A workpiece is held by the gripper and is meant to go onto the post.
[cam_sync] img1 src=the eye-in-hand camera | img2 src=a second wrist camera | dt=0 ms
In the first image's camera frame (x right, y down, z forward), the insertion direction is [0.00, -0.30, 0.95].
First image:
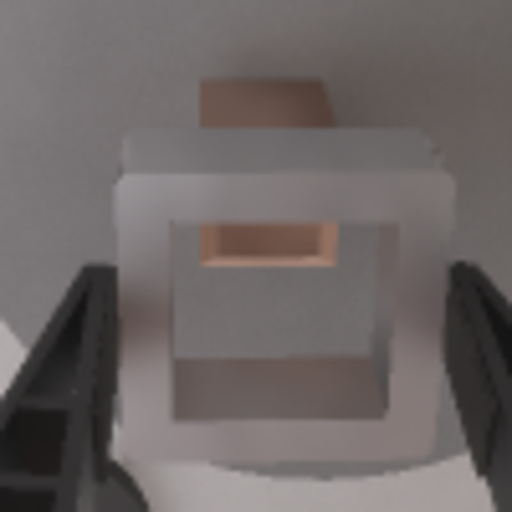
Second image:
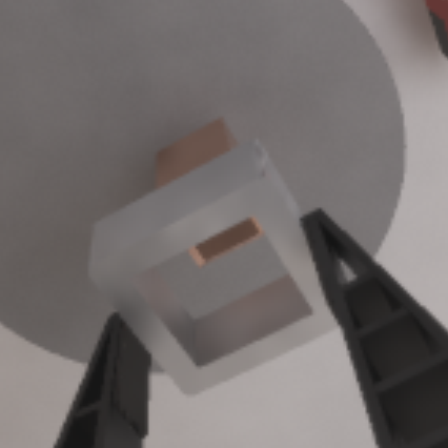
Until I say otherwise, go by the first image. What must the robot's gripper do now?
It's lined up and straight, so slide it straight on.
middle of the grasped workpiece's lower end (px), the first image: [275, 268]
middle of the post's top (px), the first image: [270, 209]
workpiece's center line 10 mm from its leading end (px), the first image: [281, 312]
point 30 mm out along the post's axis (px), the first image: [285, 336]
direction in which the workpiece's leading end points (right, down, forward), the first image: [-0.01, -0.30, 0.95]
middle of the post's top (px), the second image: [217, 224]
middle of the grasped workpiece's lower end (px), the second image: [217, 251]
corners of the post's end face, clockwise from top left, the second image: [173, 215], [230, 184], [260, 232], [204, 261]
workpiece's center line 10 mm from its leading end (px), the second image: [222, 286]
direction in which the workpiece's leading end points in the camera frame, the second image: [-0.04, -0.44, 0.90]
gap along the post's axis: 11 mm
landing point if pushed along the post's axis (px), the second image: [212, 216]
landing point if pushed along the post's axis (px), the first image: [270, 224]

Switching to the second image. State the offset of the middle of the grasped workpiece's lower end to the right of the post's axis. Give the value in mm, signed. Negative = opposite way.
-1

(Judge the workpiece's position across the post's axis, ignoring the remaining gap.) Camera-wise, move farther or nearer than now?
Farther
